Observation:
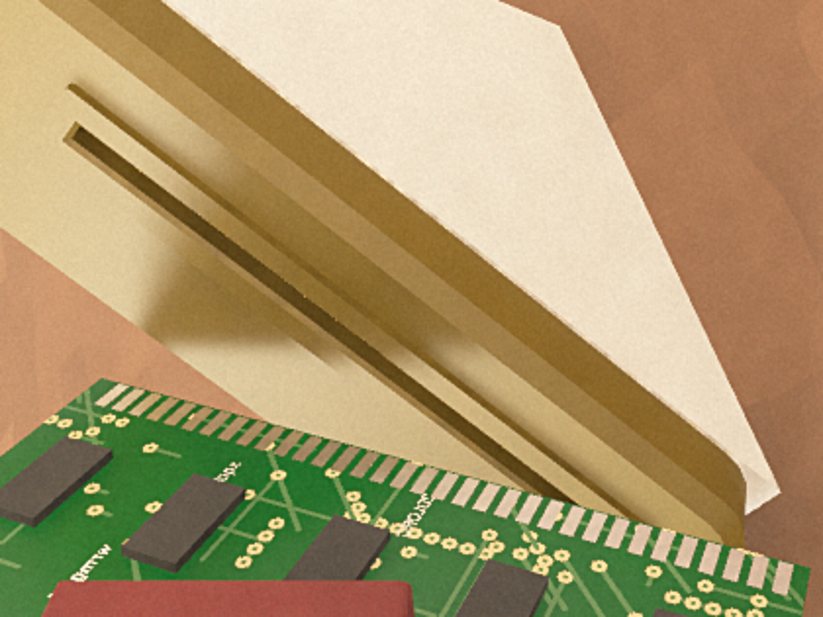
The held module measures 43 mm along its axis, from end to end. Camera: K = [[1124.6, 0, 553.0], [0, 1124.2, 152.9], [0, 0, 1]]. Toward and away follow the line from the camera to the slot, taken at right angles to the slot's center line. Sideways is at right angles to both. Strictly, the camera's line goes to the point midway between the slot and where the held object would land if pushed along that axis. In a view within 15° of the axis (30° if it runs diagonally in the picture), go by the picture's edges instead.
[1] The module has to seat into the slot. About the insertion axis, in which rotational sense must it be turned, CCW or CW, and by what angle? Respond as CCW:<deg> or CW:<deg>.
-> CW:40

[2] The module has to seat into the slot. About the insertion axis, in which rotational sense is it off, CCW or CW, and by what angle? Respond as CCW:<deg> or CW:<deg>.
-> CCW:40

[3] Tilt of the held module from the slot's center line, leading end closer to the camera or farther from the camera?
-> Farther

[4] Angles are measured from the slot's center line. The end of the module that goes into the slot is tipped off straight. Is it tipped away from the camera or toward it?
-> away

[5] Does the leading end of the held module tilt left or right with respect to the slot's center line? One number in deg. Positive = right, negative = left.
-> 11

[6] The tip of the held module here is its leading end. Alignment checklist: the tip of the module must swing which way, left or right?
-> left

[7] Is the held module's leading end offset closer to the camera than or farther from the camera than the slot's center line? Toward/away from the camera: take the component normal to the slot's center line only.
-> Farther

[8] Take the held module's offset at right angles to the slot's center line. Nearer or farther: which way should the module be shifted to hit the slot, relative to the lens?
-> Nearer
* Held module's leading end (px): [420, 469]
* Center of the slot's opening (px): [376, 364]
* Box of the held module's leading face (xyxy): [114, 379, 794, 576]
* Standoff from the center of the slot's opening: 8.9 mm
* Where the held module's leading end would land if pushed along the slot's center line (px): [445, 404]
